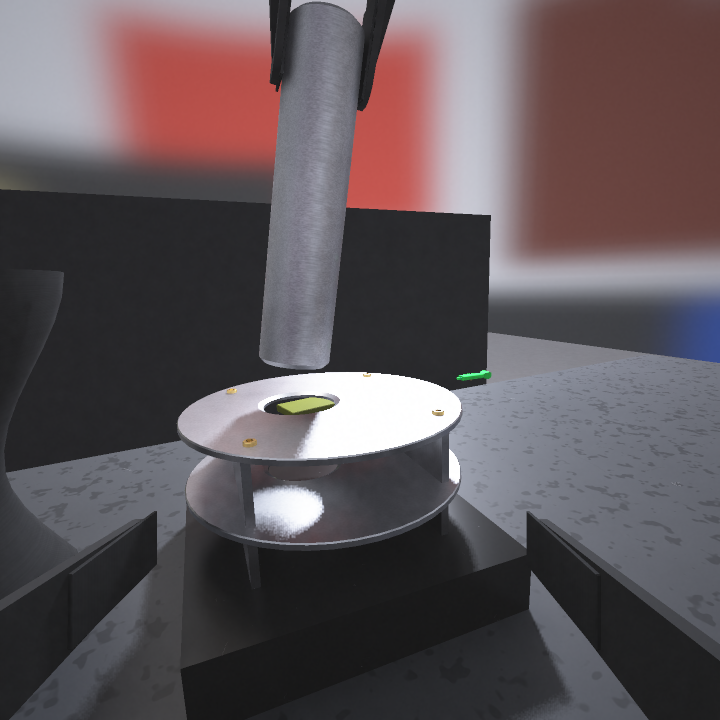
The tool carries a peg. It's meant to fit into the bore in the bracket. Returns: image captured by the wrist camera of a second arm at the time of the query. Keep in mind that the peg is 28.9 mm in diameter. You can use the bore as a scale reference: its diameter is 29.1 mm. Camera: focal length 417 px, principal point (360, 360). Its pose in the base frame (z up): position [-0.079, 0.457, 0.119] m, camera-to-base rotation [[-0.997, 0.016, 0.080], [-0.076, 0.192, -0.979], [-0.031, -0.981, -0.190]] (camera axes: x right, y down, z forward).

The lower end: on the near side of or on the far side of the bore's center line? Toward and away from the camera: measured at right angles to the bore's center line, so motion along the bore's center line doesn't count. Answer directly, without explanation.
far side
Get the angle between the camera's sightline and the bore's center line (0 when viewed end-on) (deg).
74
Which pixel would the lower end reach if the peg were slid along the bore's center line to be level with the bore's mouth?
(296, 397)
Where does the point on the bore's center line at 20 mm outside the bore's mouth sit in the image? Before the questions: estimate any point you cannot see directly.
(296, 353)
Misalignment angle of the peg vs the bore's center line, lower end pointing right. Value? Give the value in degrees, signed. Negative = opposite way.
-9
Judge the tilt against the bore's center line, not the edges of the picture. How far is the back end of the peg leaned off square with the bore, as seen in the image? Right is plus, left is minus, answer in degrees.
9°
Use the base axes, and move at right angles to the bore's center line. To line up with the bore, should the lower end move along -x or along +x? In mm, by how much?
2.8 mm -x
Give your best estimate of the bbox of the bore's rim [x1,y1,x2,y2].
[263, 392, 335, 413]
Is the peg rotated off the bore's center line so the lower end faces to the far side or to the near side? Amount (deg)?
0 degrees
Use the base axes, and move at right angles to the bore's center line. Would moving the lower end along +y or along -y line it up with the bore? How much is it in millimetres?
6.4 mm +y
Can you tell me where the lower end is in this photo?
(294, 363)
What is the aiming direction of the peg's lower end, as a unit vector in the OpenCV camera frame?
[-0.12, 0.98, 0.16]
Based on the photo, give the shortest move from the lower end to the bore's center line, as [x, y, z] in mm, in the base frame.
[-2.8, 6.4, 0.0]
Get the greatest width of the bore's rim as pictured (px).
72
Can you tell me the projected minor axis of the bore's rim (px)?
20
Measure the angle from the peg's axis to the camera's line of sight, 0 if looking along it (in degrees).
79
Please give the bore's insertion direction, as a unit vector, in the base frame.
[0.00, 0.00, -1.00]
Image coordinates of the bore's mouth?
(299, 402)
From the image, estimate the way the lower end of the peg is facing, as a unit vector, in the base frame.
[0.15, 0.04, -0.99]
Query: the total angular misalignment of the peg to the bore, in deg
9
